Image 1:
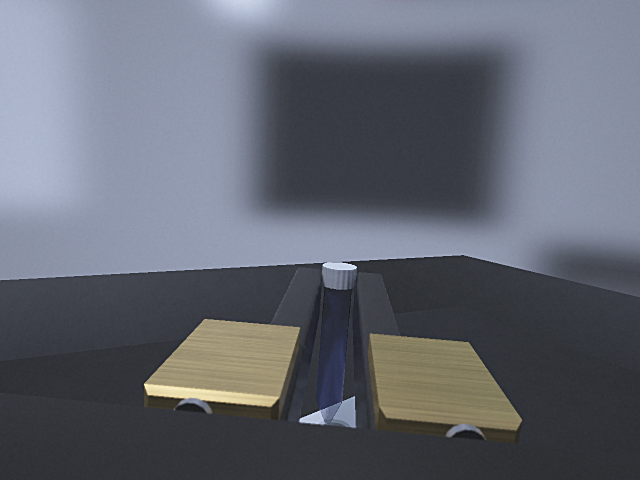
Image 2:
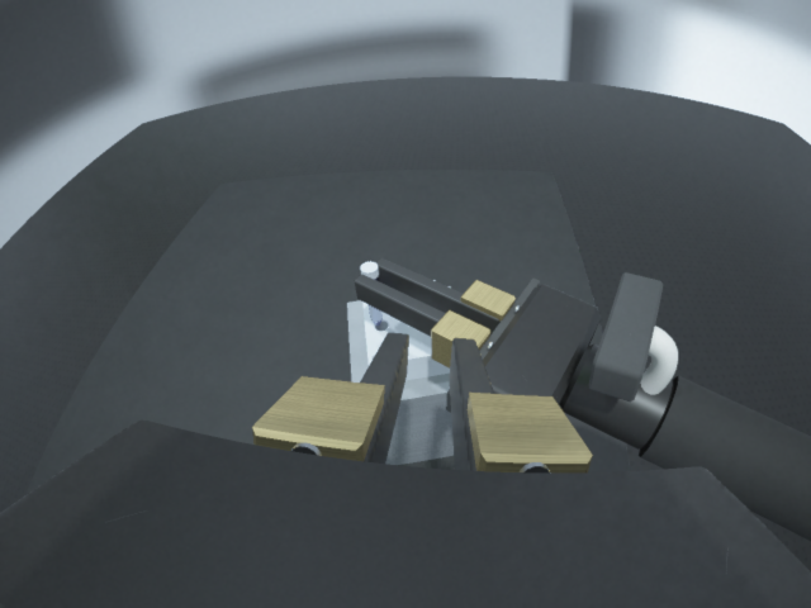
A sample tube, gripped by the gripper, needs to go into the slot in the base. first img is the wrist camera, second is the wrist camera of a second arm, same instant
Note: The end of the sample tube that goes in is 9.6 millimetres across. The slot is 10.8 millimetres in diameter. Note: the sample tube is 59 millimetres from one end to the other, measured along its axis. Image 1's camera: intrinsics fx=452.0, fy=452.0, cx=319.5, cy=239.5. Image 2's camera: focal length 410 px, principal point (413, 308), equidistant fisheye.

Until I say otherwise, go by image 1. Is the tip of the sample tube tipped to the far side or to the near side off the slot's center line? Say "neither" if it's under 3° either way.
neither
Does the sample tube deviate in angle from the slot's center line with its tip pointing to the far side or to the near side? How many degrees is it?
1° to the far side
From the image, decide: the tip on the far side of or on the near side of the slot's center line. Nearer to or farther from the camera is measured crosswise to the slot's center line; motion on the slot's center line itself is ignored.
Far side
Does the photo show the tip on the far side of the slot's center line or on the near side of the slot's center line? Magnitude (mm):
1.6 mm to the far side
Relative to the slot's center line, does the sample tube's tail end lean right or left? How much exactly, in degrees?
2° right
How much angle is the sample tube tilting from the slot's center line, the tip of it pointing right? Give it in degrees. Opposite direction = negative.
-2
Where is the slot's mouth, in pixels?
(334, 428)
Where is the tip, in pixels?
(327, 421)
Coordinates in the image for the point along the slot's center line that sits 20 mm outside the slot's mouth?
(336, 376)
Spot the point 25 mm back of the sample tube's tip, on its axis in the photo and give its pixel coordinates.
(332, 358)
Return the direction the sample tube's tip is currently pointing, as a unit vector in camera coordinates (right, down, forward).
[-0.07, 0.98, 0.16]
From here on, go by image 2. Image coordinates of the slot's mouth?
(381, 325)
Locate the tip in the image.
(377, 325)
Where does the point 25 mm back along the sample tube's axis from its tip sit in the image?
(374, 302)
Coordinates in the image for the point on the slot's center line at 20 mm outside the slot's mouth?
(378, 307)
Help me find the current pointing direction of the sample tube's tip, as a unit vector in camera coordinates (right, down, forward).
[0.04, 0.70, 0.71]
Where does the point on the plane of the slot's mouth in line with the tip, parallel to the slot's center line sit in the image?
(378, 326)
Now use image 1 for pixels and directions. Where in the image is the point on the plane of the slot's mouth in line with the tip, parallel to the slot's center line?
(327, 425)
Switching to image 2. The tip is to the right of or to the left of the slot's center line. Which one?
Left
